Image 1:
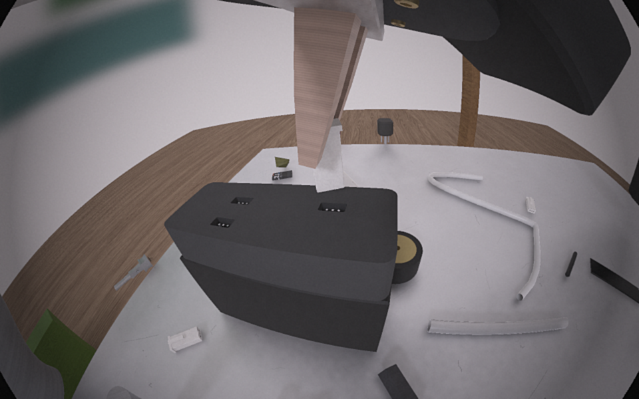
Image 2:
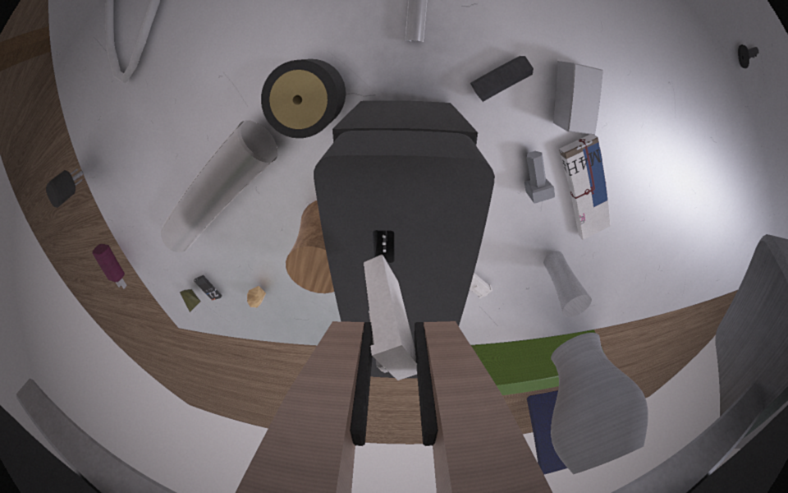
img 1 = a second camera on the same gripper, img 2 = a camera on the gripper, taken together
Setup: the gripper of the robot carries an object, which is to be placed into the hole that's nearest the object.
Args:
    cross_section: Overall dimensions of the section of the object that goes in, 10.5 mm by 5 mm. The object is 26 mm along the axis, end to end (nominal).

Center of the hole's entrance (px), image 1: [332, 207]
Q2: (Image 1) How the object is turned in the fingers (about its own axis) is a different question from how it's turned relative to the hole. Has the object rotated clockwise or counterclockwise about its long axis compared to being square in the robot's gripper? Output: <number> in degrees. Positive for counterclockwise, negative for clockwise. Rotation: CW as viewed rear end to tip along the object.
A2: +22
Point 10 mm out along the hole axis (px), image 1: [330, 185]
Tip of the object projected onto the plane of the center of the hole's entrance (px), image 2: [384, 247]
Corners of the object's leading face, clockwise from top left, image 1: [315, 184], [341, 179], [344, 187], [317, 193]
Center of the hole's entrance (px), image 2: [383, 247]
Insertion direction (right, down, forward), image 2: [0.04, -0.62, 0.78]
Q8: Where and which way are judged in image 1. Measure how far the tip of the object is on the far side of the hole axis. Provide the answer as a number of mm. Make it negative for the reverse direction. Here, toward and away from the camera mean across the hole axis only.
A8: -0.1
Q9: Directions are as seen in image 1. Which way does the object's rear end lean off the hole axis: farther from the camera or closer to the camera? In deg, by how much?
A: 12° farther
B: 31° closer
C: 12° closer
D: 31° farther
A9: C
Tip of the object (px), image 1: [329, 186]
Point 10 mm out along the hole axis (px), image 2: [381, 272]
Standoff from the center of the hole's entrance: 9.9 mm
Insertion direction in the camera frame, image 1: [0.12, 0.83, 0.54]
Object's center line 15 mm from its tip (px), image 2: [390, 319]
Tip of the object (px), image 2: [381, 272]
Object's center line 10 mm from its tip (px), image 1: [327, 165]
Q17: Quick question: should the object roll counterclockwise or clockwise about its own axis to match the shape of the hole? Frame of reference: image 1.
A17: Clockwise
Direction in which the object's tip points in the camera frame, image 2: [-0.16, -0.58, 0.80]
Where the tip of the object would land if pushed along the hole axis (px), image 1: [332, 207]
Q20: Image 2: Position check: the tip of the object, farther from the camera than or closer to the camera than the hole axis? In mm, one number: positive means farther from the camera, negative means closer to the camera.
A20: +0.1
